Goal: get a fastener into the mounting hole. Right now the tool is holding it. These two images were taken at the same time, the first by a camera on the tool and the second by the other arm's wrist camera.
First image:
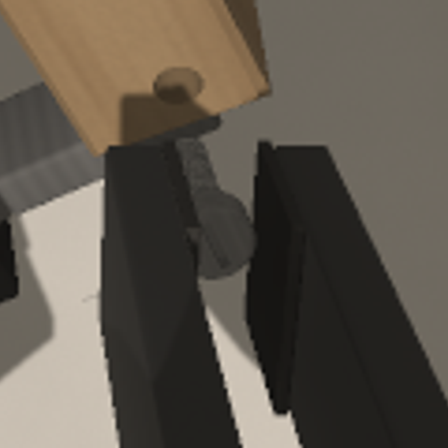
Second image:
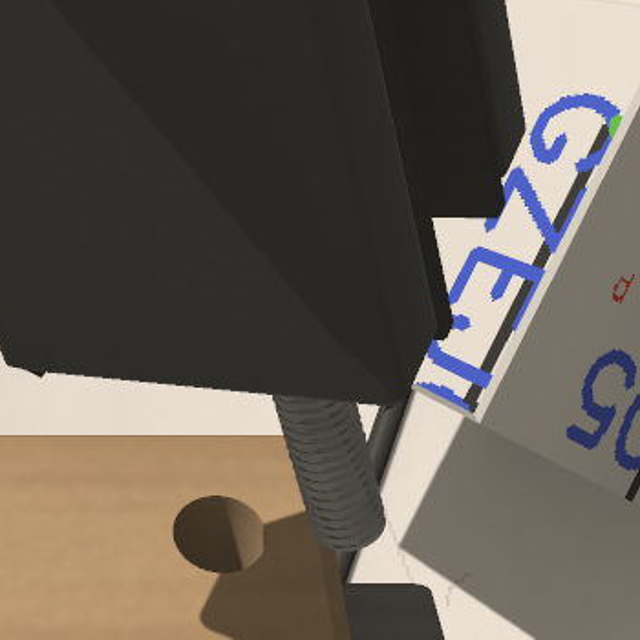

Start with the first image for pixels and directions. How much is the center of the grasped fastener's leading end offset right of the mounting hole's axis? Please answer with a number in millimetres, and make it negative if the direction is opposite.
0.2
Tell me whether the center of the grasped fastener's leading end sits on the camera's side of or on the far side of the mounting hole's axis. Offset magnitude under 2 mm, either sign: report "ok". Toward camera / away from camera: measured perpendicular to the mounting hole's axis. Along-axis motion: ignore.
far side
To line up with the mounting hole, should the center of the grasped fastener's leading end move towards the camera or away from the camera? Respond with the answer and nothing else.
towards
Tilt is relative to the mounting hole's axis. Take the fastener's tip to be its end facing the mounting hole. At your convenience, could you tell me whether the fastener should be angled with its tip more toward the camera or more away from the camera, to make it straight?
Toward
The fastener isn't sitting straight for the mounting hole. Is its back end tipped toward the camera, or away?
Toward
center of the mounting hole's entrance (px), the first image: x=178, y=85
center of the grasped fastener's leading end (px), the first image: x=187, y=153
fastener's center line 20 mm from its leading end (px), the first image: x=215, y=243
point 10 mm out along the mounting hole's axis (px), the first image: x=186, y=154
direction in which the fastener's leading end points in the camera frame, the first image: [-0.07, -0.44, 0.90]
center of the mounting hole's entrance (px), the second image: x=219, y=533
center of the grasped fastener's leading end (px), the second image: x=349, y=525
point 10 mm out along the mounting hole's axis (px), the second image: x=232, y=410
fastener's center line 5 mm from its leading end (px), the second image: x=329, y=454
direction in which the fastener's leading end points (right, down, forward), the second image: [0.29, 0.84, 0.45]
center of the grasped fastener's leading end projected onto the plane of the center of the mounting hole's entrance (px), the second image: x=342, y=562
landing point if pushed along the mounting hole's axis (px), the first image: x=185, y=132
